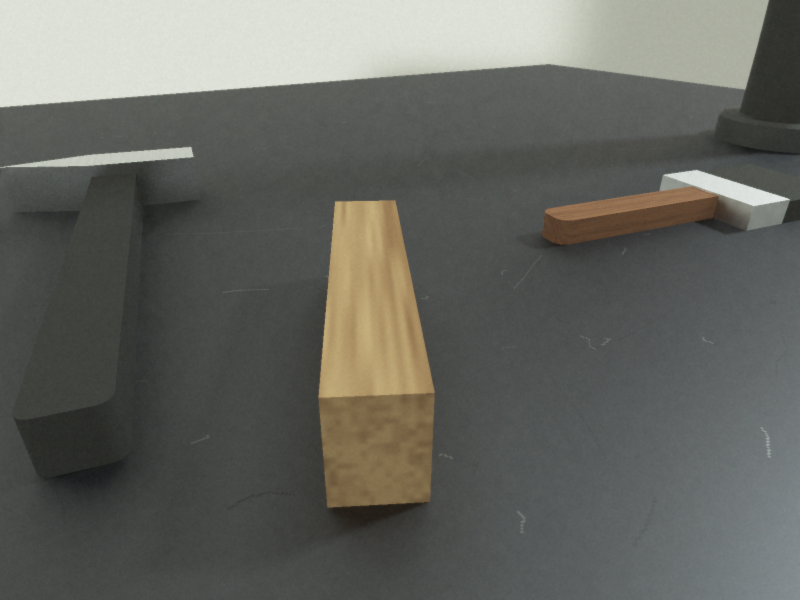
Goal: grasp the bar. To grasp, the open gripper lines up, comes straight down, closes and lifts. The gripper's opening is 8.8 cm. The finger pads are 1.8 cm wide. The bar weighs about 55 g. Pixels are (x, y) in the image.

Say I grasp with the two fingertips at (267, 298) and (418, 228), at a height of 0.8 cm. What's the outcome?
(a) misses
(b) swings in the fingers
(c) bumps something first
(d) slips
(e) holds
d
